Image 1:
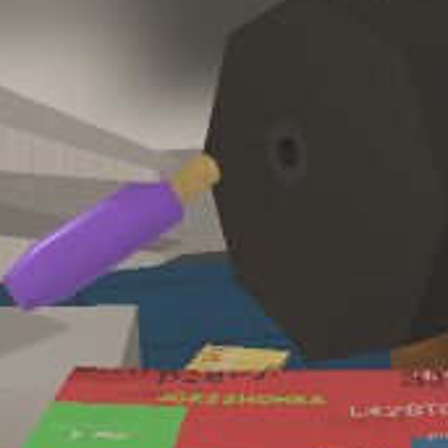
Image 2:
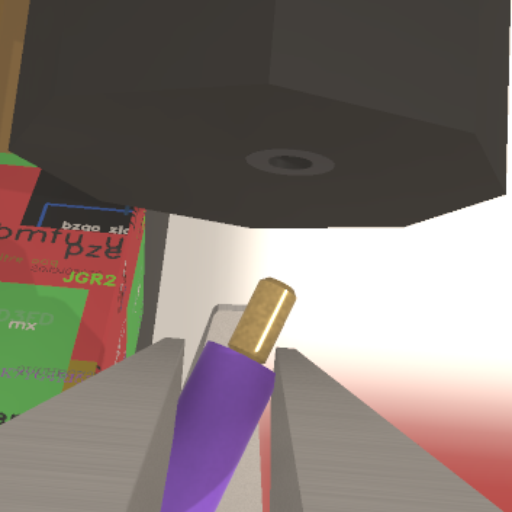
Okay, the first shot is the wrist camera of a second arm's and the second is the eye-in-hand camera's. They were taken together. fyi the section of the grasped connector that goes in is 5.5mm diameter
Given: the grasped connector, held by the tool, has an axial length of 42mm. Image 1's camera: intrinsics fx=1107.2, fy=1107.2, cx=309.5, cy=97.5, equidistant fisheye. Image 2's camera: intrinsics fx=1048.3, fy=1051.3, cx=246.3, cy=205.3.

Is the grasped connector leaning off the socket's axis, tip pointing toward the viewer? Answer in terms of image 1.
Yes
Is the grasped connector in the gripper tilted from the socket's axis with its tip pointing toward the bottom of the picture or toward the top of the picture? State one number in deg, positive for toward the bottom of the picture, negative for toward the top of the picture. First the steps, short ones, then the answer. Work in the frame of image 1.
Tip at [212, 165]
30 mm back along its center line: [75, 254]
If it were straight, that would be at [59, 191]
The difference has a component of 65.9 px toward the bottom of the picture
At about 6.11 px/mm, that's 65.9 / 6.11 = 10.8 mm
Its tail end leans asin(10.8 / 30) = 21° that way, so its tip points toward the top of the picture
Answer: -21
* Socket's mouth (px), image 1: [287, 153]
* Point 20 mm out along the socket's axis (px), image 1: [196, 168]
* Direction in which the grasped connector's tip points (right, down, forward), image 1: [0.72, -0.46, 0.52]
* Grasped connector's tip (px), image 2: [280, 284]
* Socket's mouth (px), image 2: [290, 162]
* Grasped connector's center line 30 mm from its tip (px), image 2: [176, 495]
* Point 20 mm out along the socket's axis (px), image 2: [278, 308]
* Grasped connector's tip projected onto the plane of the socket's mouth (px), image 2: [290, 162]
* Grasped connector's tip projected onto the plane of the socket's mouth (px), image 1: [287, 153]
